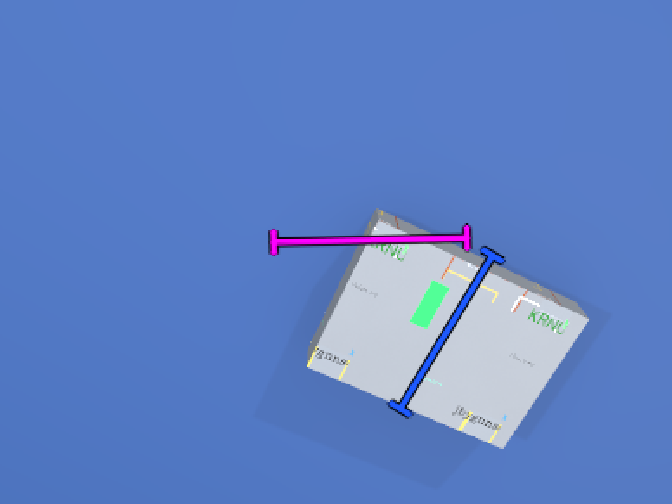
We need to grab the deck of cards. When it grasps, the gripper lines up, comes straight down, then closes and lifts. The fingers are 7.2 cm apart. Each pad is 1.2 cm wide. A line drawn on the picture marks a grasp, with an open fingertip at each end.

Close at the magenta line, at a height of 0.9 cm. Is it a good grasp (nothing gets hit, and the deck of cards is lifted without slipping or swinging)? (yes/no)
no
